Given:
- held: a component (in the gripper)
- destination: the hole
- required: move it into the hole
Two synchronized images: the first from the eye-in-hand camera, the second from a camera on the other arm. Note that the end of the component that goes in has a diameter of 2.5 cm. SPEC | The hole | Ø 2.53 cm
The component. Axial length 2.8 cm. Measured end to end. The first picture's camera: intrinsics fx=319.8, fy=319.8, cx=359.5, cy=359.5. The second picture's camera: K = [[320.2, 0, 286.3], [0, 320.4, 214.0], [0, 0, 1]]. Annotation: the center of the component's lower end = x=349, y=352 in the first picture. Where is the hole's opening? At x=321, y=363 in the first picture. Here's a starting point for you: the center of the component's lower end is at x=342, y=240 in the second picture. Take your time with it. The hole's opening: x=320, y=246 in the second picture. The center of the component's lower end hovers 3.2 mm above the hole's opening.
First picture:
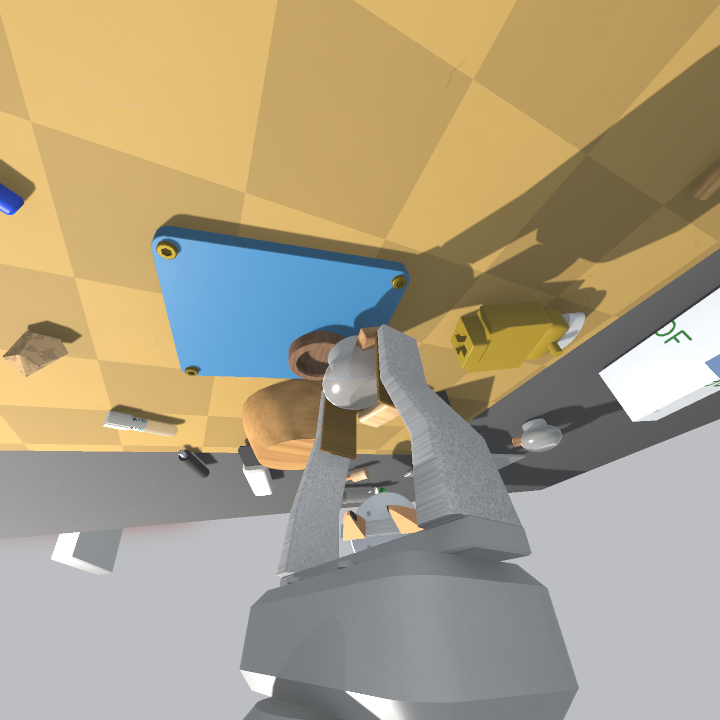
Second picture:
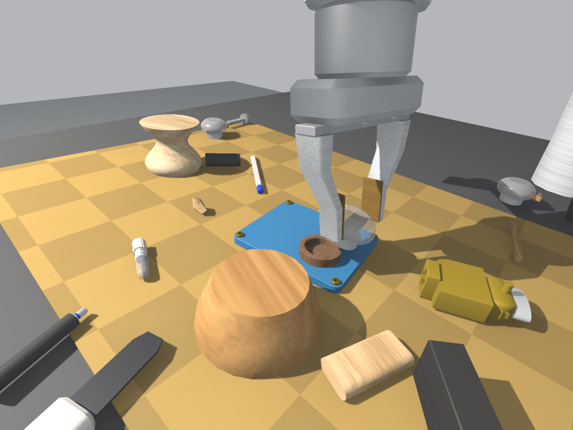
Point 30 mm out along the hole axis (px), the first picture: x=326, y=411
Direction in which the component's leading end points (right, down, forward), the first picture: [-0.40, -0.72, 0.57]
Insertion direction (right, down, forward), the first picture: [-0.15, -0.80, 0.58]
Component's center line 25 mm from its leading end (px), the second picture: x=355, y=216
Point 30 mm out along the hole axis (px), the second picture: x=326, y=215
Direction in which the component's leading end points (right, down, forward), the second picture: [-0.34, 0.79, 0.51]
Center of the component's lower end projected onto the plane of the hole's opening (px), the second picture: x=341, y=243
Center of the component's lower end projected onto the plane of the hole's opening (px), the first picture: x=348, y=347
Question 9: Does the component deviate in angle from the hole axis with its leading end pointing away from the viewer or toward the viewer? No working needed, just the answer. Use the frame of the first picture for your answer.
Away
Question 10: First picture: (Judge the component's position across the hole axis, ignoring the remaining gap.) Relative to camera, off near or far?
Near
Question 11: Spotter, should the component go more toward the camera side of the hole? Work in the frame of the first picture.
No
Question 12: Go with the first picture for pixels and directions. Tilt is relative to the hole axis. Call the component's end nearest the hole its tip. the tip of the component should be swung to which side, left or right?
right
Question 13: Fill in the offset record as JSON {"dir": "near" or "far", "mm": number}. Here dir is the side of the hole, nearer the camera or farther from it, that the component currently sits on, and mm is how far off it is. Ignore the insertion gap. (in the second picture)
{"dir": "far", "mm": 9.9}
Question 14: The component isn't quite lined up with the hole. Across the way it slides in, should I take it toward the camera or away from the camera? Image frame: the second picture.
toward
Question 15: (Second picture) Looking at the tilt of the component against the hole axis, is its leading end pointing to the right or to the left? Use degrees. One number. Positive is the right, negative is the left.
-15
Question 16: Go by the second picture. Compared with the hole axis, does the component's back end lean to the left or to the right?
Right
